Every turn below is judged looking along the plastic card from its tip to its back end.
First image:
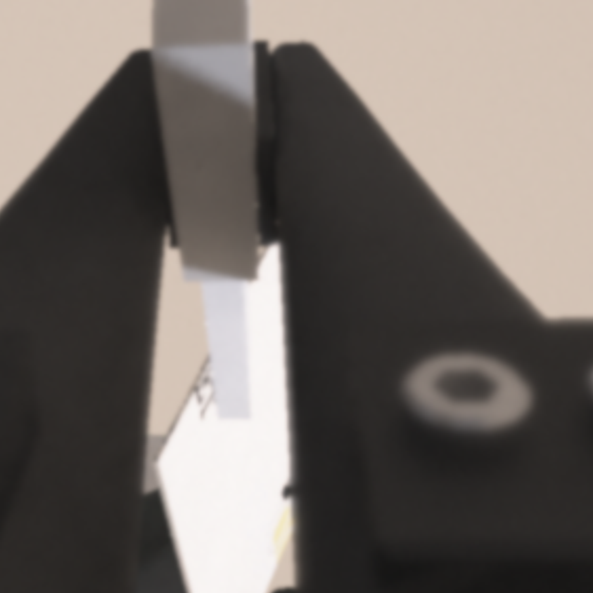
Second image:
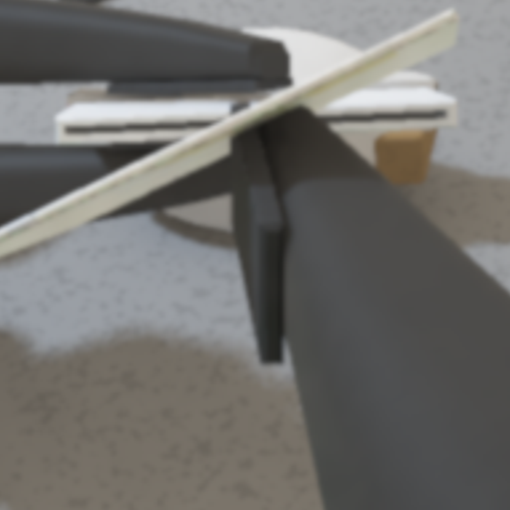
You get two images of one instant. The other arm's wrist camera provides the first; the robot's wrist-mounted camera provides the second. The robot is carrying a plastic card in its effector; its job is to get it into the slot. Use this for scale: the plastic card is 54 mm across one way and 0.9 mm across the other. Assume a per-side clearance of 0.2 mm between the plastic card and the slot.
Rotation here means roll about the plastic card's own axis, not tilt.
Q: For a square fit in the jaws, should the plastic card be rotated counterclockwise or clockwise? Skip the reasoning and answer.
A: counterclockwise
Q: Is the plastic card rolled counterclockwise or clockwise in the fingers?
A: clockwise
